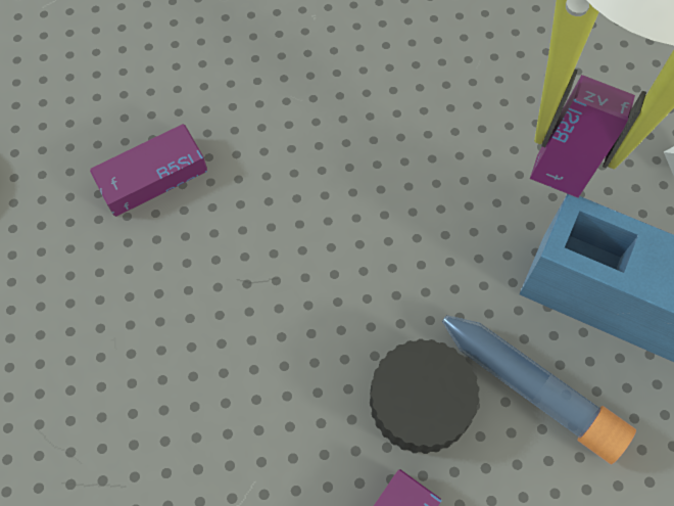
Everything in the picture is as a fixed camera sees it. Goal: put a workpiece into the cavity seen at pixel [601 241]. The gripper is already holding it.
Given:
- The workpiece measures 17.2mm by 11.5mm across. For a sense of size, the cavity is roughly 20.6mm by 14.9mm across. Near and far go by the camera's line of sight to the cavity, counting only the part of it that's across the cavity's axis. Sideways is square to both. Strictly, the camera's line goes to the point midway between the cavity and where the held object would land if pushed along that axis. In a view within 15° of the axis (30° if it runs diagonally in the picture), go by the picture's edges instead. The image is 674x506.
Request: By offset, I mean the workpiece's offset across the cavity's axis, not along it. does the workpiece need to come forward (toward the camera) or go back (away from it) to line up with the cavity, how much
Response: forward, 11.1 mm
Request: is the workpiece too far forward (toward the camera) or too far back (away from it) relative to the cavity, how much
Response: too far back, 11.1 mm
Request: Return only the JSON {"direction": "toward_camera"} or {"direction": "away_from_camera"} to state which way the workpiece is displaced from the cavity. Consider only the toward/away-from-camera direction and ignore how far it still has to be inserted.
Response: {"direction": "away_from_camera"}
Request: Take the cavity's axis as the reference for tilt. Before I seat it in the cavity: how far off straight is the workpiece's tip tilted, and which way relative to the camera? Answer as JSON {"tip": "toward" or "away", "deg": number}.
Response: {"tip": "toward", "deg": 14}
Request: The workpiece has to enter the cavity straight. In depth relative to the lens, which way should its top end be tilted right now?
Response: Toward the lens
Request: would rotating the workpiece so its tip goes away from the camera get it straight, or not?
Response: yes
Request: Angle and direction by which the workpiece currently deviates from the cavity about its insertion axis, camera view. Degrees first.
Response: 4° counterclockwise
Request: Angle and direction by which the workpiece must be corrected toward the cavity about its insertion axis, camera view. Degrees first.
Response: 4° clockwise
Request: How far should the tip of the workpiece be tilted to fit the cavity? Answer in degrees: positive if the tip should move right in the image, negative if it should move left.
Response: +2°
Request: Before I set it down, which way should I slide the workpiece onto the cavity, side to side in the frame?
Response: Right
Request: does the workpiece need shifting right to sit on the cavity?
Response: yes
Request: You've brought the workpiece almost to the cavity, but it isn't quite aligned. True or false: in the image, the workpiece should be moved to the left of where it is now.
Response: False
